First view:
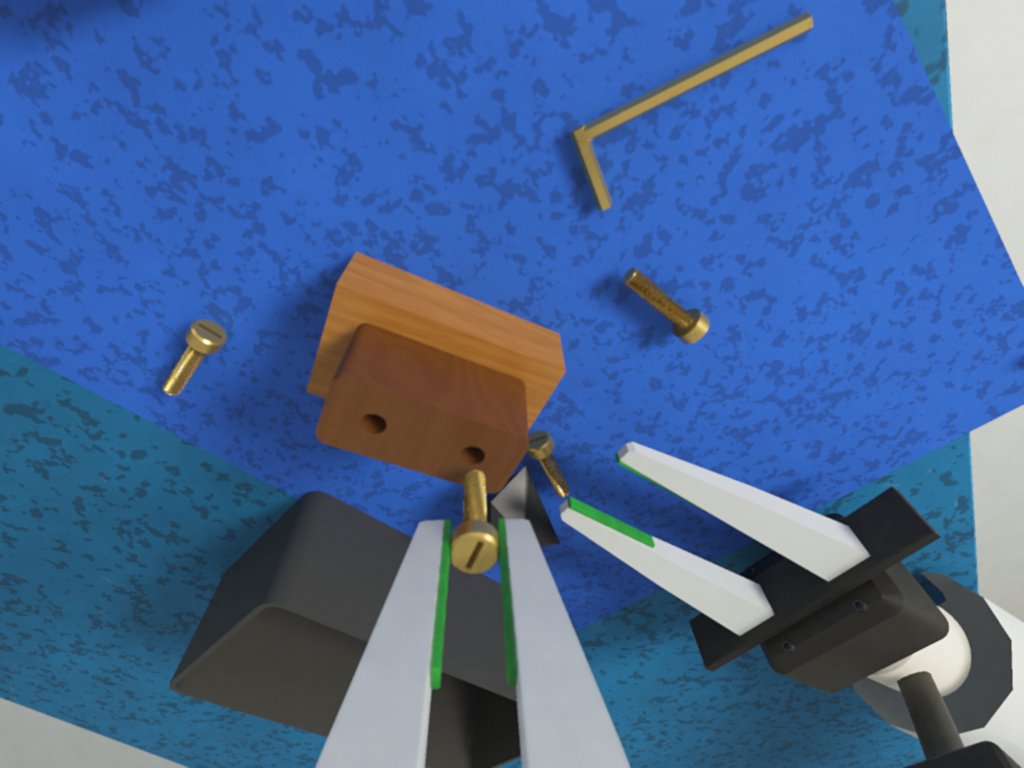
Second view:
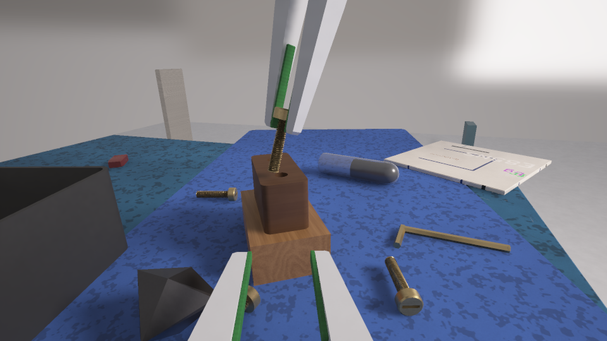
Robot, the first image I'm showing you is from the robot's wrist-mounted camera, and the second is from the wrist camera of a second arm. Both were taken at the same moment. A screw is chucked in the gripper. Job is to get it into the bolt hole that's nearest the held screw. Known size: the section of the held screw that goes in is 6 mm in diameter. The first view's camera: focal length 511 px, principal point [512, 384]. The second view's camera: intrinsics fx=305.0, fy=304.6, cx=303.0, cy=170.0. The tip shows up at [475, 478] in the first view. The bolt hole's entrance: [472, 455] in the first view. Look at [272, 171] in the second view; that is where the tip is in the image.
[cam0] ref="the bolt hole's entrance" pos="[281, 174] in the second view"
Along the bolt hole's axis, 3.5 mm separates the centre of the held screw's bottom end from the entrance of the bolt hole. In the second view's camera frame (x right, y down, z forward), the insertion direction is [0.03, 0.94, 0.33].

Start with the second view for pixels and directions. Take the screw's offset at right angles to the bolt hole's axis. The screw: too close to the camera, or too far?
Too close
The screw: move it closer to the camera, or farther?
Farther
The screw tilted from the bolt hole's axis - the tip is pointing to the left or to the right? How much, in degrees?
Left, 15°
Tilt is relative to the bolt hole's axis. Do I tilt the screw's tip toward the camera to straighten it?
No.
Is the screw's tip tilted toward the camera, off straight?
Yes.
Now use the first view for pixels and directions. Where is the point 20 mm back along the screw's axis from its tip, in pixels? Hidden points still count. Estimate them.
[474, 520]
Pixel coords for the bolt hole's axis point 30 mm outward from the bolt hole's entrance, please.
[466, 544]
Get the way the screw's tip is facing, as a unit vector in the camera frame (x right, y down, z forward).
[-0.06, -0.35, 0.94]
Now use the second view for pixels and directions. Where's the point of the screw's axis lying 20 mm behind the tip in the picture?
[280, 134]
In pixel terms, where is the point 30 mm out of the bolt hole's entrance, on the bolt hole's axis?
[278, 119]
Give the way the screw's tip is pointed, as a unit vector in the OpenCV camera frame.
[-0.22, 0.96, 0.20]
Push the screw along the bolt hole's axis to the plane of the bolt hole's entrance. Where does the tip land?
[273, 177]
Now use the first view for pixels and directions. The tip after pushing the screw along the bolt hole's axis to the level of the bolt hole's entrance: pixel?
[475, 469]
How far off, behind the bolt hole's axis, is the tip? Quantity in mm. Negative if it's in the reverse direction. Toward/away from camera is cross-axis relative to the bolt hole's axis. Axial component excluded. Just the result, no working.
+6
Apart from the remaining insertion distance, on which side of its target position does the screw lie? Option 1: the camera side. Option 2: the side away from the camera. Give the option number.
2
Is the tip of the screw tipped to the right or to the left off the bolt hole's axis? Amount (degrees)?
Left, 2°
